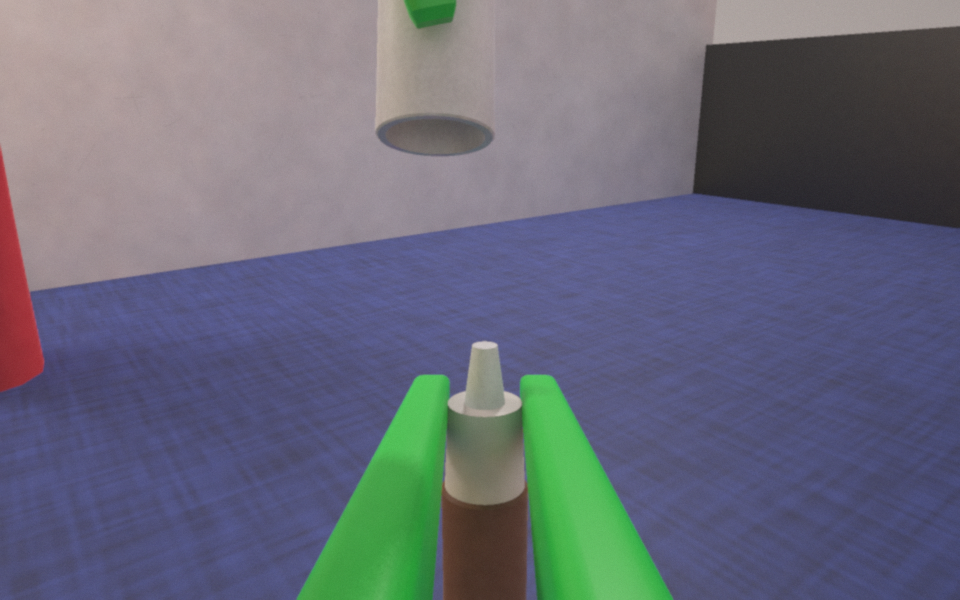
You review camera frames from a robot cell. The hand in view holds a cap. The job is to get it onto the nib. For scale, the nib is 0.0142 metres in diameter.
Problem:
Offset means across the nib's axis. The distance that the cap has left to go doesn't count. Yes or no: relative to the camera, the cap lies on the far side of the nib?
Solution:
No

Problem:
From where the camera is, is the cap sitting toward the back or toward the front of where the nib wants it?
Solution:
front

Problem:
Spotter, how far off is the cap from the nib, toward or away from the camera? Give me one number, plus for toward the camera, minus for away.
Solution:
+2.0 mm

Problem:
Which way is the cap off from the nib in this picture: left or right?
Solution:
left

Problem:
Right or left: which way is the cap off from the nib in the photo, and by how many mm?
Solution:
Left, 7.7 mm

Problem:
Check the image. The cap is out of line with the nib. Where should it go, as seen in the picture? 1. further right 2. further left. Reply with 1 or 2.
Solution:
1

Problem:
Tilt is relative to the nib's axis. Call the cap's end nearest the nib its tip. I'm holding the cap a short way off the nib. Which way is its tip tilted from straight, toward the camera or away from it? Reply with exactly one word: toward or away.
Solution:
toward

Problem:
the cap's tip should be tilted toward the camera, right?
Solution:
no

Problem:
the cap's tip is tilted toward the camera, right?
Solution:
yes
